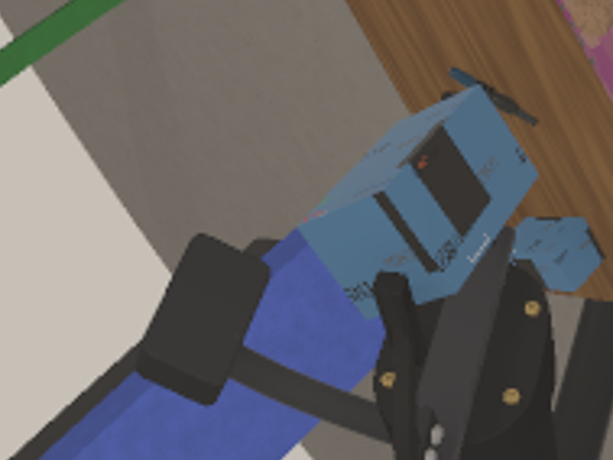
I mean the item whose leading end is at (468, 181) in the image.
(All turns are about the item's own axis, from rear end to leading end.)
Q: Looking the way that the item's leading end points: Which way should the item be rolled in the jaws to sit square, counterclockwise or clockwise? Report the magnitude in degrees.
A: 16 degrees clockwise

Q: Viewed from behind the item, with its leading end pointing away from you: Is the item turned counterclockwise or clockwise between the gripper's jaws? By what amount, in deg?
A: 16 degrees counterclockwise

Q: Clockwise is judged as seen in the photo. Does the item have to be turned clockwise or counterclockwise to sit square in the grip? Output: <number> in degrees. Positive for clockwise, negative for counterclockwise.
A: -16
